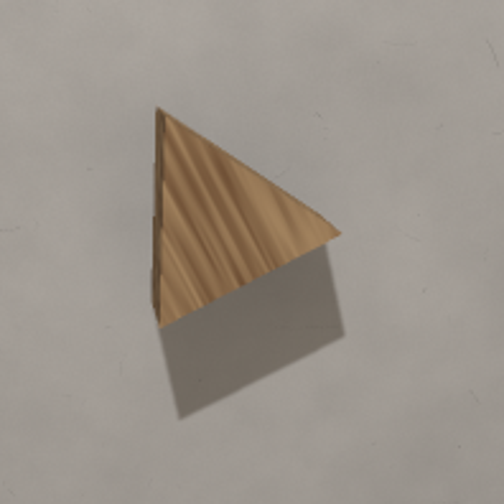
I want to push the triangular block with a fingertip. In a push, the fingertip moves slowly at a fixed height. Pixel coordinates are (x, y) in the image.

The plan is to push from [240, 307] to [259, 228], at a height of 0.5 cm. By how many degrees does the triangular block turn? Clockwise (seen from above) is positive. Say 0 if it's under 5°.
-16

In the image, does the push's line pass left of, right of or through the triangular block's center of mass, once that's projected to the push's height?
Right of it

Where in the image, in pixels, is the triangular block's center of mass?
[215, 218]

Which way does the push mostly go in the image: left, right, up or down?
up
